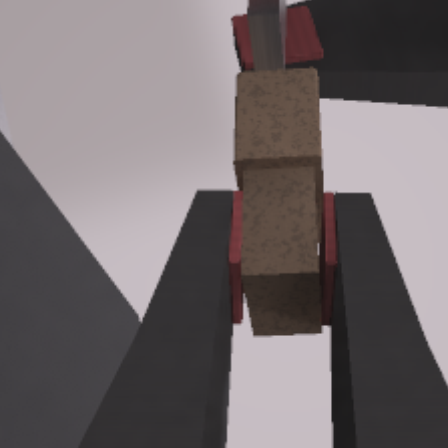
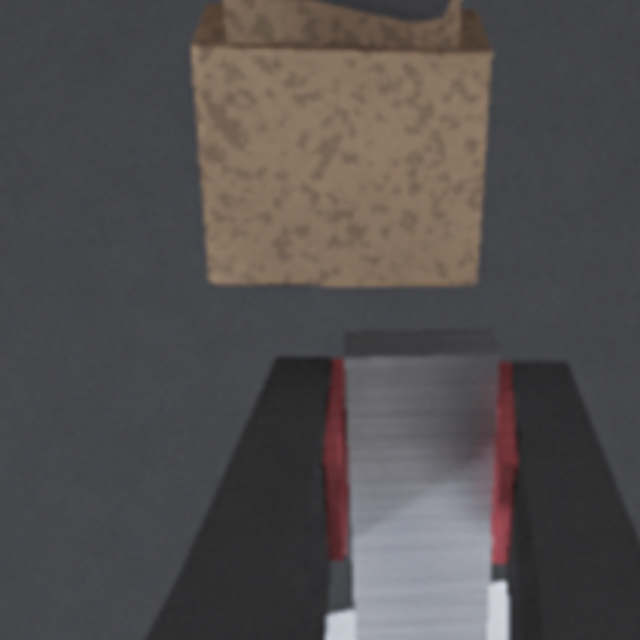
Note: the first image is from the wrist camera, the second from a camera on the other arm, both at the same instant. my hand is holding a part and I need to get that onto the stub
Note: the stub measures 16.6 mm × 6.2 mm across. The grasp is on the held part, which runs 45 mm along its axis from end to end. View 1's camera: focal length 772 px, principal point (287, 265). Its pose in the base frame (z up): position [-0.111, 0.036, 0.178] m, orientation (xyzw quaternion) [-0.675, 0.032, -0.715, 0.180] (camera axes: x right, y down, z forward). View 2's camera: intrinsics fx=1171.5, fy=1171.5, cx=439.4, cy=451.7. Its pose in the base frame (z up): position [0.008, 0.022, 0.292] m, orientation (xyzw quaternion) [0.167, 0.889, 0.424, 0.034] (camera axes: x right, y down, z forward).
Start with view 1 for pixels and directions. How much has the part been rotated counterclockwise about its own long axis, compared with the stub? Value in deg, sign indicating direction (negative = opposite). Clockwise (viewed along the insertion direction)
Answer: 0

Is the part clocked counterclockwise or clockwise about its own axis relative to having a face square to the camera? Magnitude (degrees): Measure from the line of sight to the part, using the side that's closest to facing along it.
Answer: counterclockwise, 3°

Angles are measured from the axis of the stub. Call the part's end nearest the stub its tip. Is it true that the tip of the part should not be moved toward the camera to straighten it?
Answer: No

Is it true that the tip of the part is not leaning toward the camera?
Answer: Yes

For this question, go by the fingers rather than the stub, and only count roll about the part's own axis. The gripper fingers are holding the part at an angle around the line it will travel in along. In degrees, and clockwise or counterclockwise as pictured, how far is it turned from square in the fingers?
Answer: 5 degrees, counterclockwise

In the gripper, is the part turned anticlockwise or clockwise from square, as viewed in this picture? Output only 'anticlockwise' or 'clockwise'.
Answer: anticlockwise

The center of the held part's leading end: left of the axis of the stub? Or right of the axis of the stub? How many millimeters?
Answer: right, 3 mm

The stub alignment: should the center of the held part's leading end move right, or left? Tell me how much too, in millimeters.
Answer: left, 3 mm

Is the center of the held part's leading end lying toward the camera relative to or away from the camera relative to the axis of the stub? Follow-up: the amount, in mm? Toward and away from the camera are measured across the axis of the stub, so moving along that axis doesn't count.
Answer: away, 8 mm

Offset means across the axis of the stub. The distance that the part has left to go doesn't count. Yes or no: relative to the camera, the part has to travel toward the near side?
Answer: Yes
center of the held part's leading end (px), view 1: (281, 118)
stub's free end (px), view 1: (266, 48)
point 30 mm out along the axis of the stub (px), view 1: (262, 162)
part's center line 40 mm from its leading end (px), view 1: (283, 283)
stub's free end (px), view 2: (420, 342)
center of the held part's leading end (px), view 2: (344, 253)
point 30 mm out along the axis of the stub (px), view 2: (420, 63)
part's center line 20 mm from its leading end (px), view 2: (343, 53)
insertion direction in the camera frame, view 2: [-0.01, 0.84, 0.54]
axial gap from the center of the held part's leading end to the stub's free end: 12 mm
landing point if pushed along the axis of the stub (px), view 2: (348, 355)
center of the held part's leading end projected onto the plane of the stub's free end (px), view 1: (282, 76)

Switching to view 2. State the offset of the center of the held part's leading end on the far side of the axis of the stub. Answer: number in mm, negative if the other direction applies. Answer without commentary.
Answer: -3

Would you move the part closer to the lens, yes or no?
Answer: No

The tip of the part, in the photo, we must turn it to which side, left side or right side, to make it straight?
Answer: right
